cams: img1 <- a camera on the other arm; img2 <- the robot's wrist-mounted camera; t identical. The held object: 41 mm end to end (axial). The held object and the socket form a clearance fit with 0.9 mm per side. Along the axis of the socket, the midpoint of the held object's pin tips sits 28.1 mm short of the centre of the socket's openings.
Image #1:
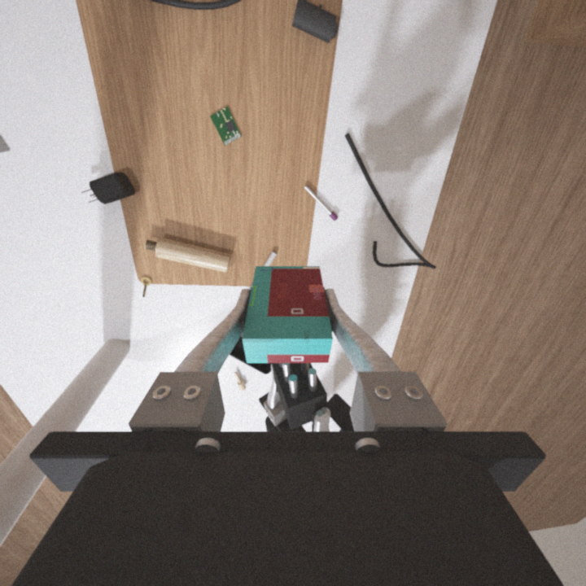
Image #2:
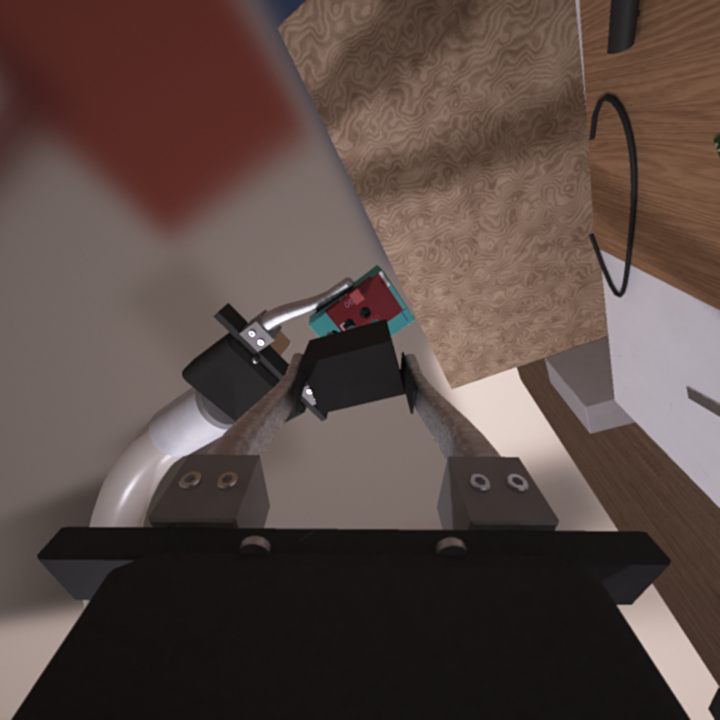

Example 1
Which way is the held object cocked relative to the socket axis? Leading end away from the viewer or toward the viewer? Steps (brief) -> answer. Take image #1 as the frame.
Leading end at [295, 359]
30 mm back along its center line: [298, 388]
If it were straight, that would be at [294, 384]
The difference has a component of 4.3 px toward the viewer
At about 1.38 px/mm, that's 4.3 / 1.38 = 3.1 mm
Its back end leans asin(3.1 / 30) = 6° that way, so its leading end points away from the viewer
Answer: away

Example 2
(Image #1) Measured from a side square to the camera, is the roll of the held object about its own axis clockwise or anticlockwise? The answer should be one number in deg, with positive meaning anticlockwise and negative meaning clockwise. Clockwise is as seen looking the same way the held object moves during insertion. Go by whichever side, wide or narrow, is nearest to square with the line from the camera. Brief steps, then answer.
Across its leading end, its midline runs from [283, 363] to [307, 355]
Square to the camera, that would run from [283, 360] to [308, 358]
So it's rolled about 16° clockwise
Answer: -16

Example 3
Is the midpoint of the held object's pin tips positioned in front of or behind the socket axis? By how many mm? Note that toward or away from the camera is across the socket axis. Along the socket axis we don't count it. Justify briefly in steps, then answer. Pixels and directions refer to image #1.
Image #1: leading end at [295, 359], socket at [284, 330]
Image #2: leading end at [355, 339], socket at [355, 331]
Let g be the gap along the axis, d the offset away from image #1's camera, and s the offset to the right in image #1
s ≈ 6.7 mm
In image #1 it looks 17.6 mm out along the axis: 0.65 g - 0.76 d + 0.03 s = 17.6
In image #2 it looks -1.2 mm across the axis (right is positive): 0.93 d - 0.36 s = -1.2
Solving: g = 28.3 mm, d = 1.3 mm
Answer: behind, 1.3 mm

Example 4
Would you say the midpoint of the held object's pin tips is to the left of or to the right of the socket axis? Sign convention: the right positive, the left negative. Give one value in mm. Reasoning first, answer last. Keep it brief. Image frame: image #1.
Leading end at [295, 359], socket at [284, 330]
Gap along the axis ≈ 28.1 mm
Pushed straight in, it lands at [296, 328]
Its miss has a component of 12.5 px to the right
Scale that way ≈ 1.88 px/mm
Offset = 12.5 / 1.88 = 6.6 mm
Answer: 6.6

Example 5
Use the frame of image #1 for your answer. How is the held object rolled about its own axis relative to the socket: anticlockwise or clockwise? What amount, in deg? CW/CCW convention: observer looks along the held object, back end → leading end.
clockwise, 19°

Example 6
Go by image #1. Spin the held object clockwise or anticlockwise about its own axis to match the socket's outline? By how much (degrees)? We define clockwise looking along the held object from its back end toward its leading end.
anticlockwise, 19°

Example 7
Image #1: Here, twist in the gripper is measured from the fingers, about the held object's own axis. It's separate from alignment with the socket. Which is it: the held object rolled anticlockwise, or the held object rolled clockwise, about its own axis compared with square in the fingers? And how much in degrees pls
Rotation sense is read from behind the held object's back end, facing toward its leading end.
anticlockwise, 17°

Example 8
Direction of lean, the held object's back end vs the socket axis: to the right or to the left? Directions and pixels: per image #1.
right

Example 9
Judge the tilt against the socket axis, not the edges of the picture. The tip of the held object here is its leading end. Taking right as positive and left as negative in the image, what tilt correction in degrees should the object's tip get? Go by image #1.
4°
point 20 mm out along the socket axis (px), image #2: [359, 344]
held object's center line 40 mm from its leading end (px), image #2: [353, 378]
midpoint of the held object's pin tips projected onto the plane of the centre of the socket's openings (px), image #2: [350, 322]
